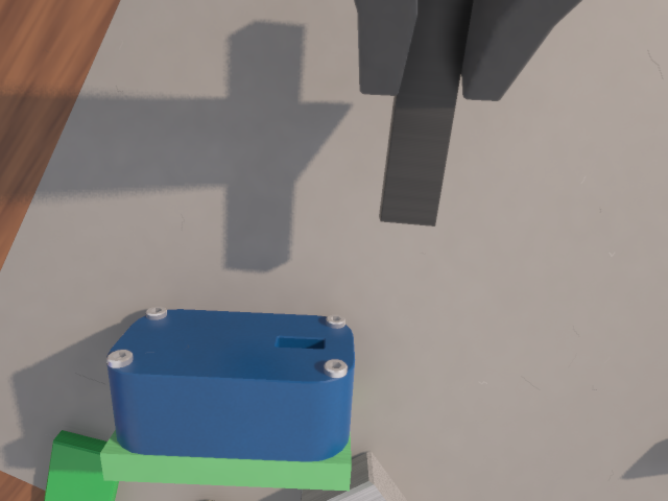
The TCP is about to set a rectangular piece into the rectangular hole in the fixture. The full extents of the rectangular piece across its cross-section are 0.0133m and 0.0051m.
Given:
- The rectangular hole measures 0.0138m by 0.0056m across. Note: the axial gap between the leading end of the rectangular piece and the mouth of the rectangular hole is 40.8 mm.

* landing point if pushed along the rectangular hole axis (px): (391, 364)
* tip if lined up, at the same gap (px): (304, 206)
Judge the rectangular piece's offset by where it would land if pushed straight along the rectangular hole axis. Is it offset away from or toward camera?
Toward
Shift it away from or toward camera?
Away
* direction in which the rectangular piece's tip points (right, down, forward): [-0.09, 0.94, 0.33]
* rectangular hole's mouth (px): (300, 342)
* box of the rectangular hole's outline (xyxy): [275, 336, 324, 348]
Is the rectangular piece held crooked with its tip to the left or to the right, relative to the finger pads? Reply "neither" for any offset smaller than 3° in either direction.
neither
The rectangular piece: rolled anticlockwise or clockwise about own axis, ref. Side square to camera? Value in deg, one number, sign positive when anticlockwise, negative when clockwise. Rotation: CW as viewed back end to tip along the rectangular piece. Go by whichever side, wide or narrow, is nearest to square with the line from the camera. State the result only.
10
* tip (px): (406, 221)
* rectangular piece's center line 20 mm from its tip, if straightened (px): (415, 137)
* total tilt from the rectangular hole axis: 2°
